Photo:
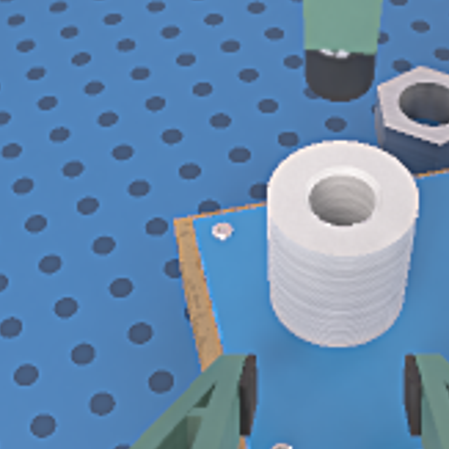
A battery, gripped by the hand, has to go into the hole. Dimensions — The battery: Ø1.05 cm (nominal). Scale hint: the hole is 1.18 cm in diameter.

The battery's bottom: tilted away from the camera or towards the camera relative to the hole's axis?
away
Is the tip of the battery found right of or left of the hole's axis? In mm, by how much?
1.7 mm left
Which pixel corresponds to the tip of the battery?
(339, 75)
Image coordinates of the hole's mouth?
(343, 195)
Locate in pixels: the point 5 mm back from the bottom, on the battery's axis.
(340, 55)
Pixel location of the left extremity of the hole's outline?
(308, 193)
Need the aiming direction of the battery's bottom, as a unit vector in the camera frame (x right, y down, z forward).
[-0.02, 0.42, 0.91]
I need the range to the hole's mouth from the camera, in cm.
16.9 cm
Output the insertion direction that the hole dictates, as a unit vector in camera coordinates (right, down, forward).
[-0.03, 0.59, 0.81]
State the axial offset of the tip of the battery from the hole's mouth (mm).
28.5
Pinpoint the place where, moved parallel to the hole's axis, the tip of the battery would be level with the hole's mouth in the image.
(333, 198)
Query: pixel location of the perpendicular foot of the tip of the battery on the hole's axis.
(350, 72)
